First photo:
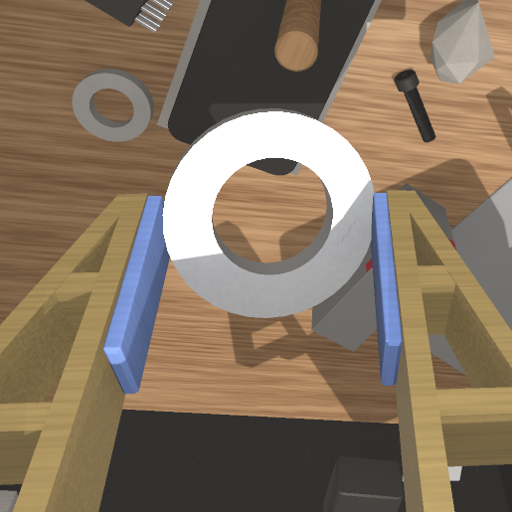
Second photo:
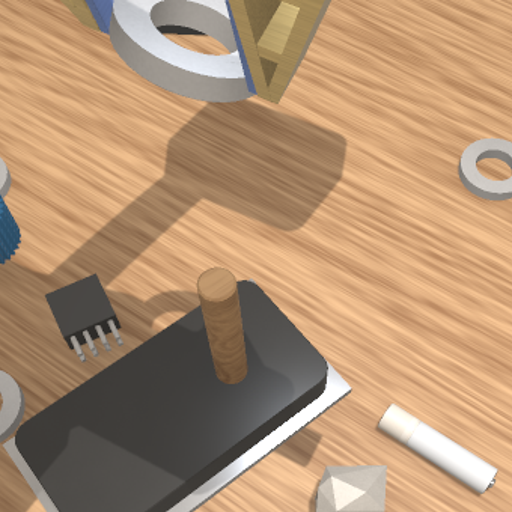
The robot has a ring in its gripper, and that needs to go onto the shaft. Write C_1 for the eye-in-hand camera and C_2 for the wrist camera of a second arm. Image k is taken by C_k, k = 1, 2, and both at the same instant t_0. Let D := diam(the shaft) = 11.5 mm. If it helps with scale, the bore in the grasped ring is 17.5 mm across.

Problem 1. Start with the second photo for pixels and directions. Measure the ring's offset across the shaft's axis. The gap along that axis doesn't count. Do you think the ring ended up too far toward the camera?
No
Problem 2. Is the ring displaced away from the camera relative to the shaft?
Yes
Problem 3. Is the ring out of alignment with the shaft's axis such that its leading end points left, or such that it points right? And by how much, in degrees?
Left, 21°
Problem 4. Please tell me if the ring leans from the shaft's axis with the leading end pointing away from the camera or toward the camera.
Toward
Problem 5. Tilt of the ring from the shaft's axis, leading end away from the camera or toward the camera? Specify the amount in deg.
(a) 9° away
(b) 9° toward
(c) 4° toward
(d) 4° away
b
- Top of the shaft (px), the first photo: (296, 52)
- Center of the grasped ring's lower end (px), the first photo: (270, 207)
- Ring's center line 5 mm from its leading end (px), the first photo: (273, 216)
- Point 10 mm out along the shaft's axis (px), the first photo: (294, 66)
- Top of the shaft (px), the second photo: (216, 283)
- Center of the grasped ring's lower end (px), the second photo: (190, 52)
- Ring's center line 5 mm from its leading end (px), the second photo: (196, 28)
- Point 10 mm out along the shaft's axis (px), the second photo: (213, 263)
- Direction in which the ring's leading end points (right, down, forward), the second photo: [-0.33, 0.58, 0.74]
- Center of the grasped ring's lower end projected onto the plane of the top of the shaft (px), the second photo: (224, 273)
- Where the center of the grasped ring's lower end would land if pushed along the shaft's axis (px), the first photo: (297, 38)
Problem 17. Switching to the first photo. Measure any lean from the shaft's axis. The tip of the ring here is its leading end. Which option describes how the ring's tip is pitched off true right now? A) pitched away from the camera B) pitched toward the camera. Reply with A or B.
A
